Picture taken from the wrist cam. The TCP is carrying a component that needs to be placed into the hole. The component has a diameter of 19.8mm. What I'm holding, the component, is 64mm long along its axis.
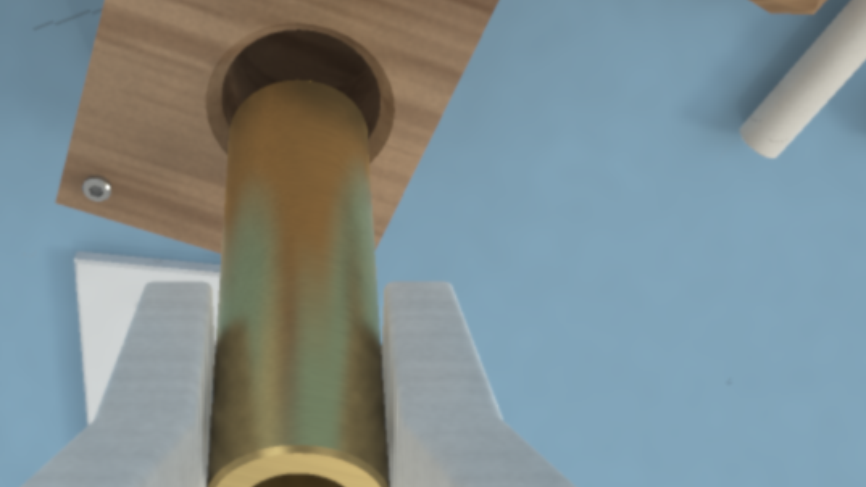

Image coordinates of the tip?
[298, 139]
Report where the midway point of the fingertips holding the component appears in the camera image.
[298, 342]
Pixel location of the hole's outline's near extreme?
[308, 37]
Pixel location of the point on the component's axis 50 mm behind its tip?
[298, 404]
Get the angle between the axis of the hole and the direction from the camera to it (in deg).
32°
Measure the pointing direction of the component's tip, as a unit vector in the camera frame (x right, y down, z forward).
[0.00, -0.73, 0.68]
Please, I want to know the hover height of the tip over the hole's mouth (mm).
1.0 mm
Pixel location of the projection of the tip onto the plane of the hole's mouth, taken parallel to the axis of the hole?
[298, 135]
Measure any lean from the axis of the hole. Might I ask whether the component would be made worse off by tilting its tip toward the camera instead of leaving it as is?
Yes
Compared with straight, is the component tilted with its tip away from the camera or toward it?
It's tilted with its tip toward the camera.
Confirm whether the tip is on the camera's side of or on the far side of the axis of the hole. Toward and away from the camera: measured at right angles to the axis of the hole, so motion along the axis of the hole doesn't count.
far side
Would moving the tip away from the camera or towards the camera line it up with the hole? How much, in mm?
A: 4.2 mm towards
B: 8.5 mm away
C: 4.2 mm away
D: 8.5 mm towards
A
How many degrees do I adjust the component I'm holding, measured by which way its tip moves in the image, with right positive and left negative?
4°
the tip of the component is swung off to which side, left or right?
left
